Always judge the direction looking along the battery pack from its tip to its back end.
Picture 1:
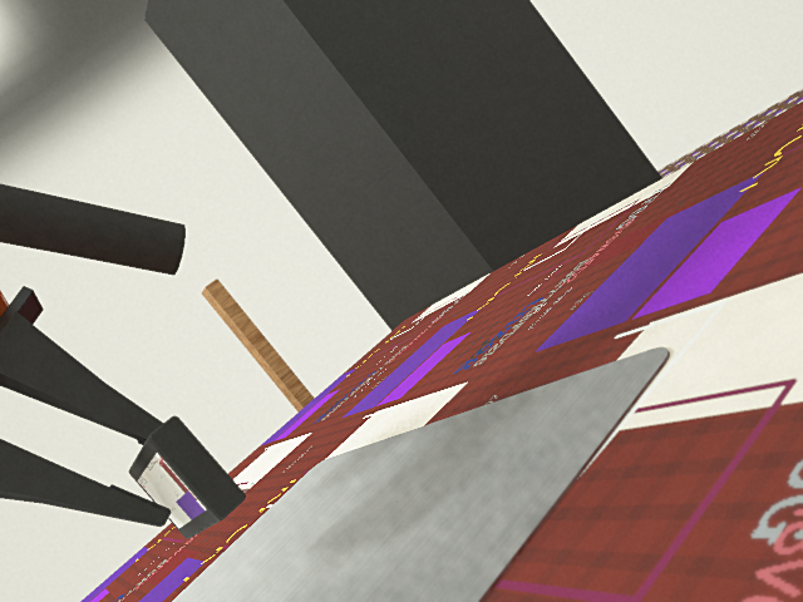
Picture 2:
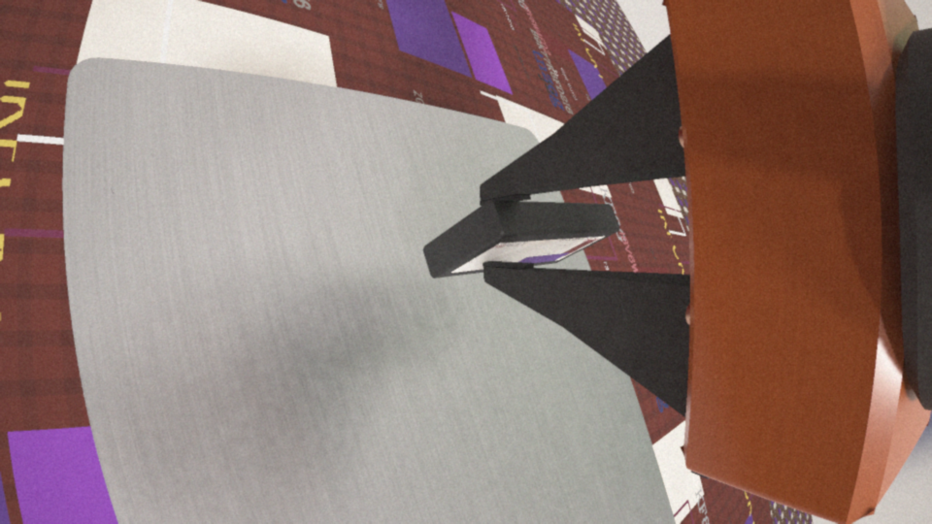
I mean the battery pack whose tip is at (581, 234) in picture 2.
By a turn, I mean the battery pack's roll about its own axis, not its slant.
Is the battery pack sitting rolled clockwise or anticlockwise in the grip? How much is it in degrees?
clockwise, 22°
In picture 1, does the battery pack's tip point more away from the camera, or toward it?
toward
